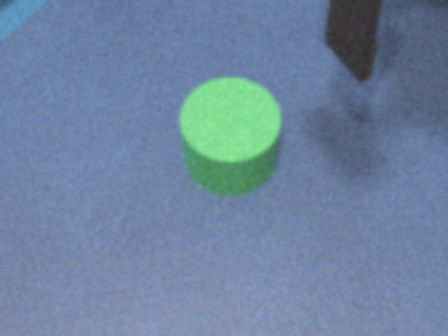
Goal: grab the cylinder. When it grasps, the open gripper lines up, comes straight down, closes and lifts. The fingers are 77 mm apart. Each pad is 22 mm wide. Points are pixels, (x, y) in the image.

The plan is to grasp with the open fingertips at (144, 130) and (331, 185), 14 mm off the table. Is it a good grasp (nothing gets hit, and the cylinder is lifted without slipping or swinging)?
Yes
